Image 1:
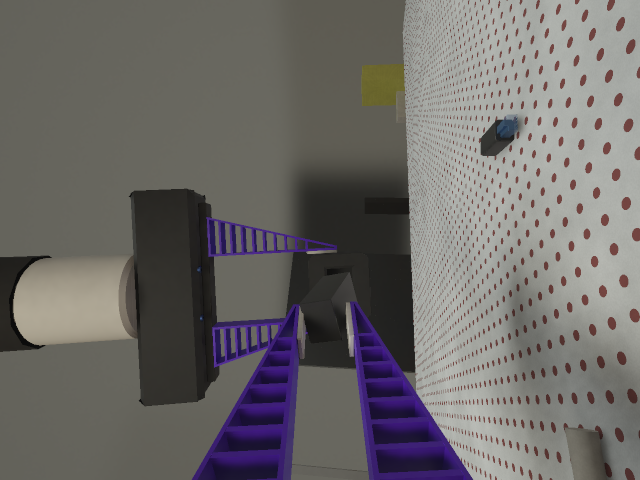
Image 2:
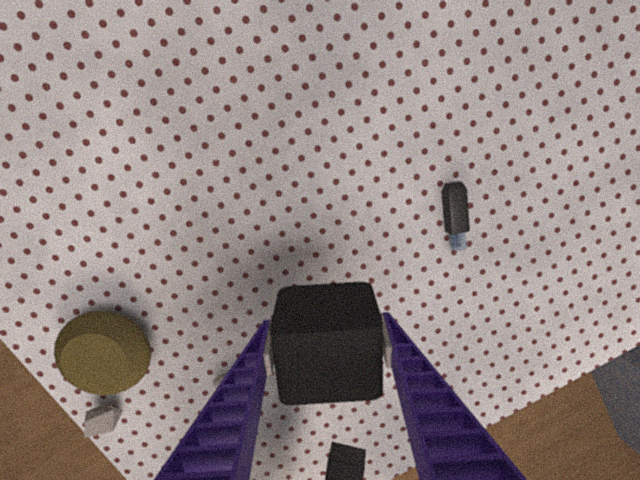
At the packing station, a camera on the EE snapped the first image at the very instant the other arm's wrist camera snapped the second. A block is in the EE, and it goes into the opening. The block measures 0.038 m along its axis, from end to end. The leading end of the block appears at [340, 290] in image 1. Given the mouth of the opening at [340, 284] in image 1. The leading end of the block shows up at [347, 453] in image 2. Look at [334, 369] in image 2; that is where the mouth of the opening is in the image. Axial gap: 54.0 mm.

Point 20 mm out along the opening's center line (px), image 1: [341, 288]
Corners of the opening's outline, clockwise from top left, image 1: [326, 269], [352, 267], [353, 299], [328, 300]
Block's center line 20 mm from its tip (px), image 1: [331, 306]
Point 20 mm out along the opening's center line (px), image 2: [336, 401]
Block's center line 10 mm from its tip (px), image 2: [344, 471]
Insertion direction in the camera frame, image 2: [-0.06, -0.94, -0.32]
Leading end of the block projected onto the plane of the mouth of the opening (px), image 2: [342, 370]
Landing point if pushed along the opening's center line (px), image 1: [338, 278]

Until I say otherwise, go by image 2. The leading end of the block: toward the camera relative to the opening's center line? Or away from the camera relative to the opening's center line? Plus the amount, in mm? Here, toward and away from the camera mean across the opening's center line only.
Toward, 1.2 mm

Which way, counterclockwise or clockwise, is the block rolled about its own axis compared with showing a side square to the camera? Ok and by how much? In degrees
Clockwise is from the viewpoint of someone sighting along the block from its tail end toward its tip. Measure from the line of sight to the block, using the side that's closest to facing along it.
Clockwise, 0.1°

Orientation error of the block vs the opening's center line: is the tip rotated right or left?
Right

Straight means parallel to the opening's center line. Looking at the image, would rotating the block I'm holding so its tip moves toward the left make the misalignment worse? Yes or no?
No

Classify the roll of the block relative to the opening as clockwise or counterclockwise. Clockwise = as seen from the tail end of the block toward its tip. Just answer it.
Counterclockwise

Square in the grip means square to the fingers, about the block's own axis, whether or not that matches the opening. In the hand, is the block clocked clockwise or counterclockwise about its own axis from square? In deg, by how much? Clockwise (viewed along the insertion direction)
Counterclockwise, 12.2°

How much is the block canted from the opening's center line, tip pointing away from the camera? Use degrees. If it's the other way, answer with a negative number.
16.6

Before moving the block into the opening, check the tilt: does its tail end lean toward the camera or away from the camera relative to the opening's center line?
Toward
